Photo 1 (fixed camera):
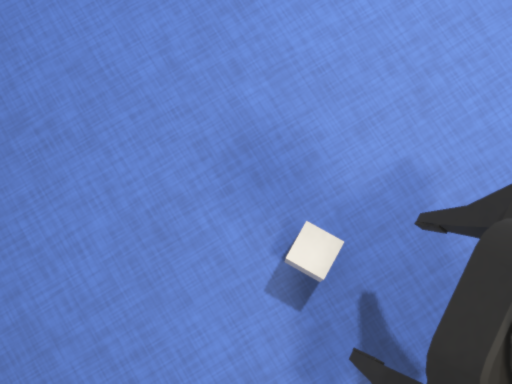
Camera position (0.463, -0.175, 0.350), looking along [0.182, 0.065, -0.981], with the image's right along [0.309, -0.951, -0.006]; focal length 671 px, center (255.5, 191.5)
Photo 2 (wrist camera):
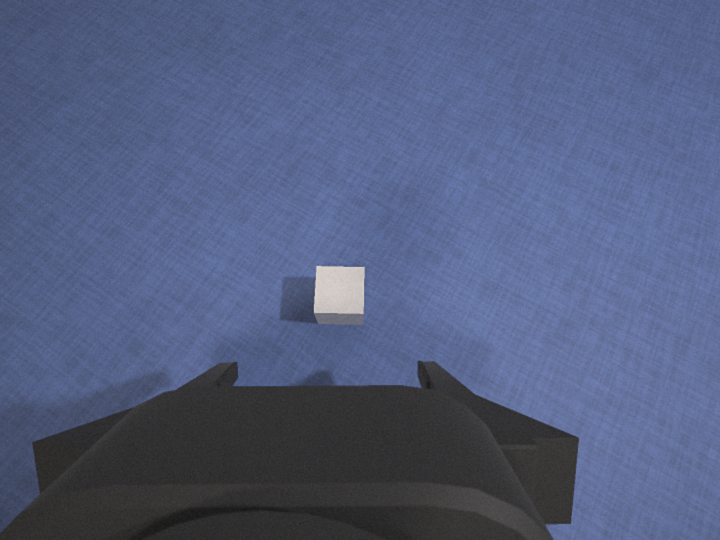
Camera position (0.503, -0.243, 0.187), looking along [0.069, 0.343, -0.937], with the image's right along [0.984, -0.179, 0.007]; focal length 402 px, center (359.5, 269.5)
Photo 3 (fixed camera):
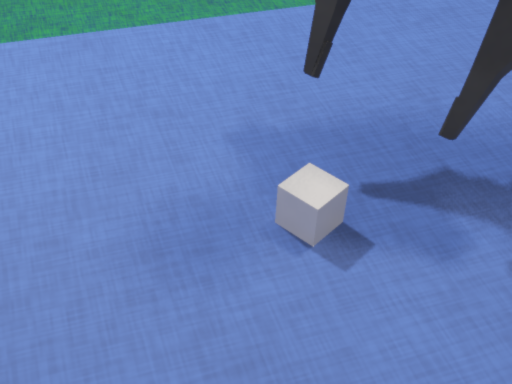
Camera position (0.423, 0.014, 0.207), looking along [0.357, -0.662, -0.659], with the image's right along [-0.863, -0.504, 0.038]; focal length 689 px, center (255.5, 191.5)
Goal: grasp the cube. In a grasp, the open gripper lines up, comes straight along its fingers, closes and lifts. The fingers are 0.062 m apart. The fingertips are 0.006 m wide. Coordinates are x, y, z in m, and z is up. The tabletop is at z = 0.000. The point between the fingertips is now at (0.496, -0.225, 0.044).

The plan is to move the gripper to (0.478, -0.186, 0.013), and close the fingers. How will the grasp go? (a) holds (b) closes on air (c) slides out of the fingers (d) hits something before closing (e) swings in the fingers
d

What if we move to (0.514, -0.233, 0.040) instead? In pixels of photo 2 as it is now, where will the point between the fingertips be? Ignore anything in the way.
(382, 384)

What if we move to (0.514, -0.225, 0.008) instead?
(374, 371)

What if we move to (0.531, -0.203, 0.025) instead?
(404, 308)

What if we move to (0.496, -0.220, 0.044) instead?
(325, 354)
